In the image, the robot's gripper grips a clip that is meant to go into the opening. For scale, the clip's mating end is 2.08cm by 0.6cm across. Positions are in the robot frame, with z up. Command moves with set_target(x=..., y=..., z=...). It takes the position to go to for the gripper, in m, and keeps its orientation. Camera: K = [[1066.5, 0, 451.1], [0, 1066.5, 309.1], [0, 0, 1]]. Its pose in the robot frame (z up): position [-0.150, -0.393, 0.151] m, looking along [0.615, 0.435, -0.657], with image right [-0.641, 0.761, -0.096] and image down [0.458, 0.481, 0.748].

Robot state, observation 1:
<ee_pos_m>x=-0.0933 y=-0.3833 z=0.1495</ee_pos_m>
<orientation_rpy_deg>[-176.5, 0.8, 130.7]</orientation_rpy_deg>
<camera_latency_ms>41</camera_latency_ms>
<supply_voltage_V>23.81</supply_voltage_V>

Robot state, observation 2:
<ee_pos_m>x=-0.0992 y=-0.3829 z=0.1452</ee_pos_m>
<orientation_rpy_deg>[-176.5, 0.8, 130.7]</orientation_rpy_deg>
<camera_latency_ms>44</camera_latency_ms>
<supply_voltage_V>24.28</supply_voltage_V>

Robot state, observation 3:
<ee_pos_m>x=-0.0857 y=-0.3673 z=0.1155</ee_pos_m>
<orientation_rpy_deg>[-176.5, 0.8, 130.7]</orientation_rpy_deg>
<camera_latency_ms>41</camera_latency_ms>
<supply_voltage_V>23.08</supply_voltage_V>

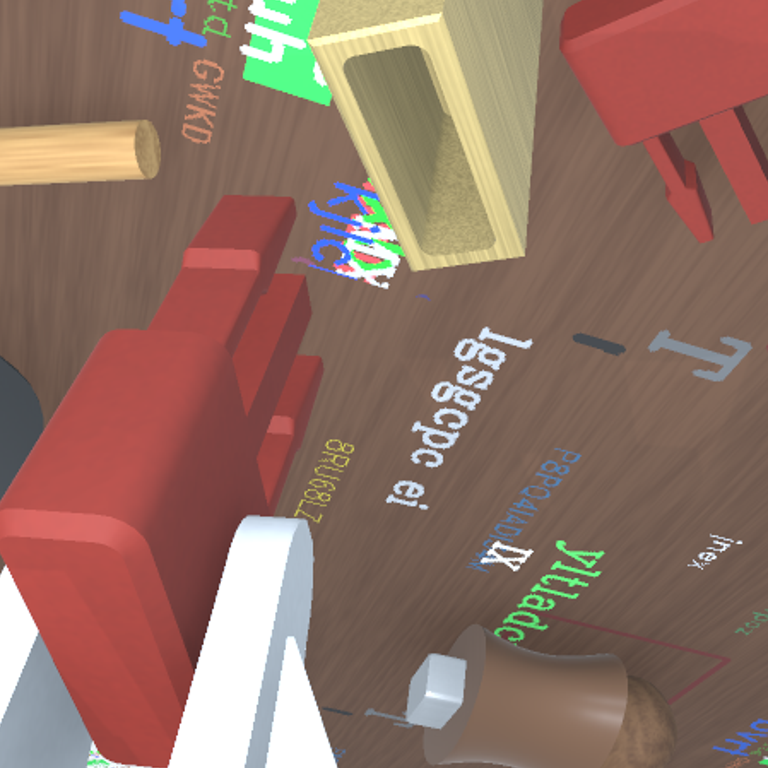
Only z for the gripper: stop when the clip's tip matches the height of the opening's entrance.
set_target(x=-0.0857, y=-0.3673, z=0.1092)
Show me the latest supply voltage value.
23.08 V
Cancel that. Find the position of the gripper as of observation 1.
x=-0.0933 y=-0.3833 z=0.1495
